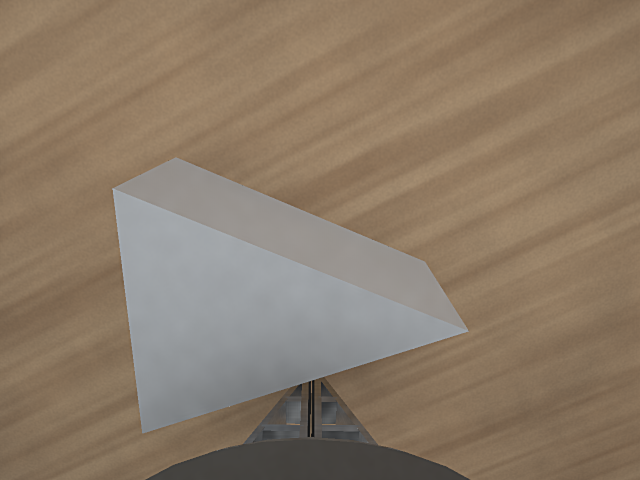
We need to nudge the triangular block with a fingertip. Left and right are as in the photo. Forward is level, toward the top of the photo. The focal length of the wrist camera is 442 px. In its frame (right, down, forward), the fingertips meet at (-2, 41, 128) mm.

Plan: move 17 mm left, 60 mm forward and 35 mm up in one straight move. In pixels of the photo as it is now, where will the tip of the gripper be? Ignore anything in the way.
(208, 214)

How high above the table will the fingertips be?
42 mm

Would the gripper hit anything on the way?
Yes.

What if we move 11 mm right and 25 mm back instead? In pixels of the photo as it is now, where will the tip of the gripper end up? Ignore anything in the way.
(349, 450)

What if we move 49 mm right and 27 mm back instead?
(470, 454)

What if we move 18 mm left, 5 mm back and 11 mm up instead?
(243, 425)
